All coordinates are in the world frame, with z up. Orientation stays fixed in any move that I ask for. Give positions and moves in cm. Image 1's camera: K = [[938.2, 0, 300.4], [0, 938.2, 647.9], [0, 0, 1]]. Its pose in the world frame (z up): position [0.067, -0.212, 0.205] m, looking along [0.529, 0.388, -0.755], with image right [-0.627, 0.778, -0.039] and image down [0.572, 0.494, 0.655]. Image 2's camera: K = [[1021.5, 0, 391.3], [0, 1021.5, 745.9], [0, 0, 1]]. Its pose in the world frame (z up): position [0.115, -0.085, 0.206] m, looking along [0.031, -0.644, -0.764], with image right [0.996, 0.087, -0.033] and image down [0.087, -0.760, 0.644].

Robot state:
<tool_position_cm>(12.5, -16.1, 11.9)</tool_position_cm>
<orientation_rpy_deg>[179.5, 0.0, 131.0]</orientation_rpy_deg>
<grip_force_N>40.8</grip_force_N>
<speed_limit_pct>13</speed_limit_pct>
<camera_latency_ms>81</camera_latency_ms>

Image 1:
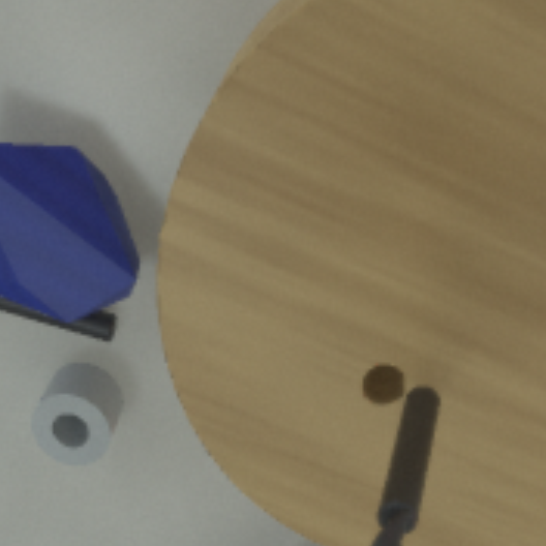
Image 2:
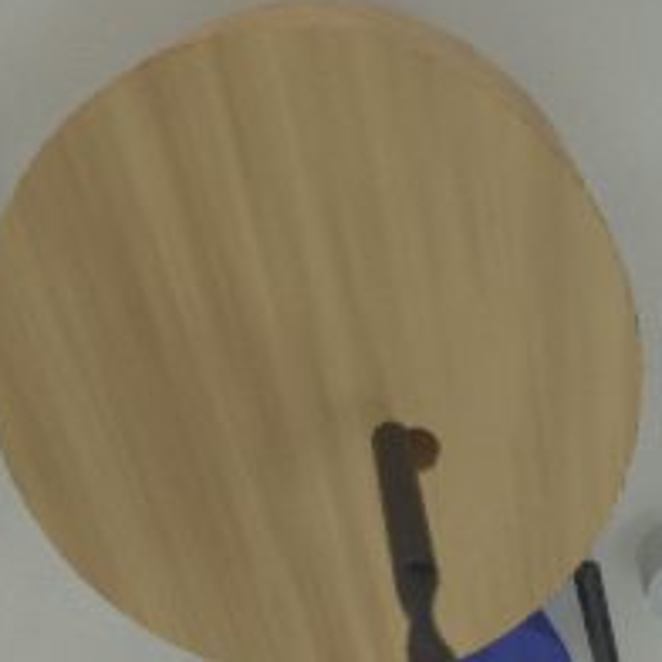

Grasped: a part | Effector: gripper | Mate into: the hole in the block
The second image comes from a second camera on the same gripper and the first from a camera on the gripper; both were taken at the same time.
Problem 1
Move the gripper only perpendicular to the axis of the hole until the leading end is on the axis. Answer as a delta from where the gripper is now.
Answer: (0.5, -0.5, 0.0)
